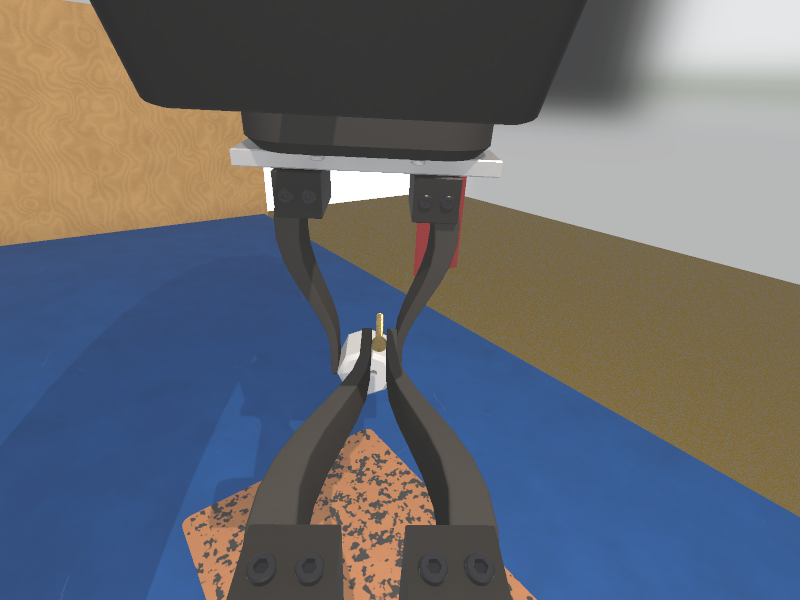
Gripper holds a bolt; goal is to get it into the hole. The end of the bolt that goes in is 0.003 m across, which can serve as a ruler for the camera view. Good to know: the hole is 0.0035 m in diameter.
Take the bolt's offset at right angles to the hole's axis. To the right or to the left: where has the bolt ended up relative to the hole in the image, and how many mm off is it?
To the right, 2 mm

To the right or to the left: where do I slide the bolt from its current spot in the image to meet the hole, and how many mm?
To the left, 2 mm

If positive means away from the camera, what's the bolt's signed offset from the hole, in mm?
-32 mm

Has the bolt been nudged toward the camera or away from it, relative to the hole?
Toward it

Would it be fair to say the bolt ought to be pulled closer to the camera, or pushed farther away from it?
pushed
